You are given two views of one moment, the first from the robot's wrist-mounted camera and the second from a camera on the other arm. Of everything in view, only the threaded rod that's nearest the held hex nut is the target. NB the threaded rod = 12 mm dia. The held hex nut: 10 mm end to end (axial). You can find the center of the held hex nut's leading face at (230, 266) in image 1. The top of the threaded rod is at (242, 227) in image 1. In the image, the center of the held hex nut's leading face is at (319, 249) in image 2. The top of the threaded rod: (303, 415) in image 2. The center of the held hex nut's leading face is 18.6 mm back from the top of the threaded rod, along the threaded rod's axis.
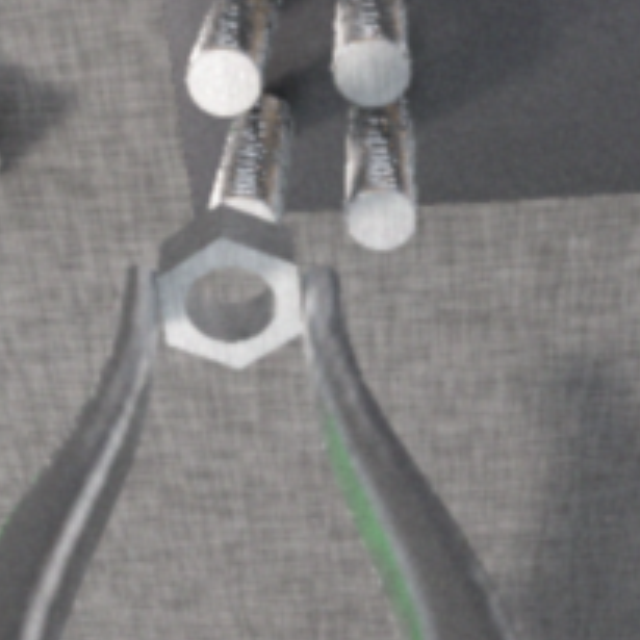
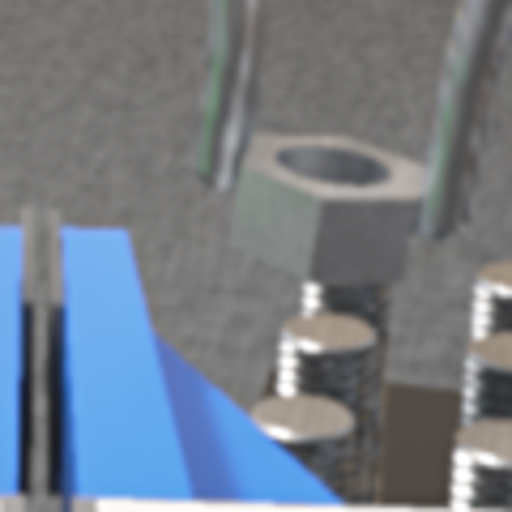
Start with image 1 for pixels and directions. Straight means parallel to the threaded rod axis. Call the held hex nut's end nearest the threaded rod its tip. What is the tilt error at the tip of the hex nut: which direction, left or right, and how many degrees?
Left, 6.2°
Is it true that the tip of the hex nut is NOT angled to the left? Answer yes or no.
no
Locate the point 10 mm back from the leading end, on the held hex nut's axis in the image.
(230, 304)
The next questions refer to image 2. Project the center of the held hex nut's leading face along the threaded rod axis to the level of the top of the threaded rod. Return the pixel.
(312, 400)
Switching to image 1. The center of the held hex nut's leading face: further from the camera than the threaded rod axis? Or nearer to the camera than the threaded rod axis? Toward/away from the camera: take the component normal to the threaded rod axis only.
nearer
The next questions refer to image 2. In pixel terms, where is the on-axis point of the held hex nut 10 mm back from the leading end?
(333, 167)
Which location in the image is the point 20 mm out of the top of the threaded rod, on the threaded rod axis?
(310, 250)
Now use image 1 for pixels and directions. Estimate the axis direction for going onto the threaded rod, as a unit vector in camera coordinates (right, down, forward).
[0.11, -0.44, 0.89]
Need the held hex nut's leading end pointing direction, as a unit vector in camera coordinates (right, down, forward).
[0.00, -0.43, 0.90]
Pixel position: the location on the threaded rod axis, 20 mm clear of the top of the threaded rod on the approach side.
(229, 295)
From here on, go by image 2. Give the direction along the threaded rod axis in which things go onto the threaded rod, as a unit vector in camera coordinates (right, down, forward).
[0.02, 0.96, 0.27]
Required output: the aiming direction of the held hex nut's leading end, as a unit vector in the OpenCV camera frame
[-0.08, 0.95, 0.31]
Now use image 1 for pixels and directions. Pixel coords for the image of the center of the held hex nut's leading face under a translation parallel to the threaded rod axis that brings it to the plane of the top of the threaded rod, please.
(243, 205)
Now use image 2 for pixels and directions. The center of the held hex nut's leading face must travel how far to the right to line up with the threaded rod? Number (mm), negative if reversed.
-1
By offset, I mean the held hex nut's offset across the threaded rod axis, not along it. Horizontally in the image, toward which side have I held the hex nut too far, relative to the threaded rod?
The right.
